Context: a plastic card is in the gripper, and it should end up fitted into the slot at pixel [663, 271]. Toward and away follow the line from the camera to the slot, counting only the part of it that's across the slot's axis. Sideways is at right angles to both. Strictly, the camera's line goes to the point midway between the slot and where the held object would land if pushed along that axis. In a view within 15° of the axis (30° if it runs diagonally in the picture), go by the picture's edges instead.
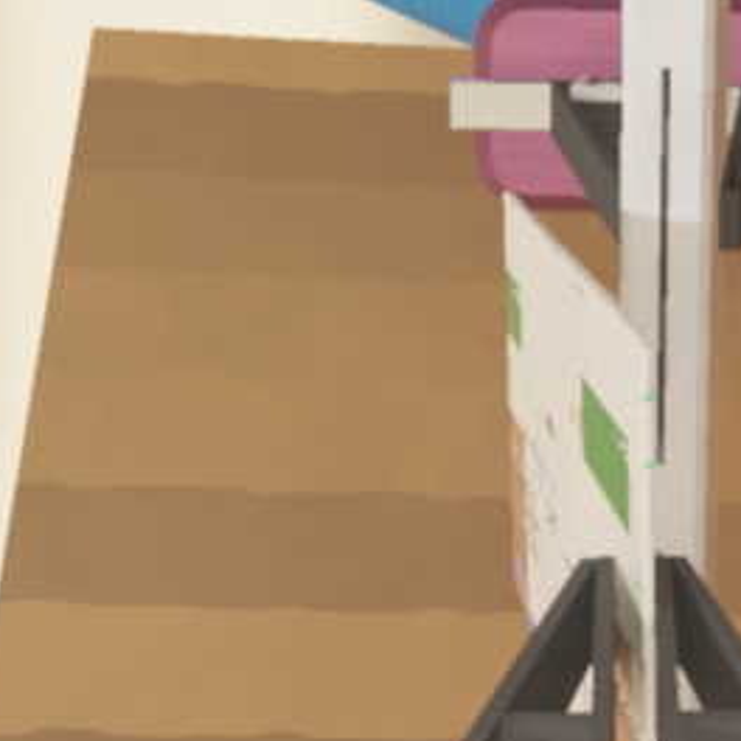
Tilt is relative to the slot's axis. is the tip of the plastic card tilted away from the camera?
yes
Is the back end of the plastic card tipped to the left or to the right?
right
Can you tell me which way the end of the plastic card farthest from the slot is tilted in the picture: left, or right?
Right
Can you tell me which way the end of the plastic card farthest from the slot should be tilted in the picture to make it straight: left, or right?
Left
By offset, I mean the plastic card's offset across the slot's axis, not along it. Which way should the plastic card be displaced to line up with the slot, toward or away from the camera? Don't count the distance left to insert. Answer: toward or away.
toward
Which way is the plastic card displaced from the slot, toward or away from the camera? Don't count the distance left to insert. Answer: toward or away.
away
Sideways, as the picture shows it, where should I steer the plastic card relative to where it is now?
Further right
